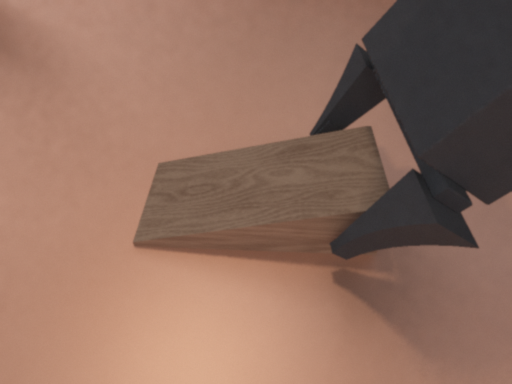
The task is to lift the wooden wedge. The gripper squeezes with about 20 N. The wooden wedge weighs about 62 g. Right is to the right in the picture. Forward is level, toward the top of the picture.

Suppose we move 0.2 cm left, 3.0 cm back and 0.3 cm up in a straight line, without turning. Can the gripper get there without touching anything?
No.
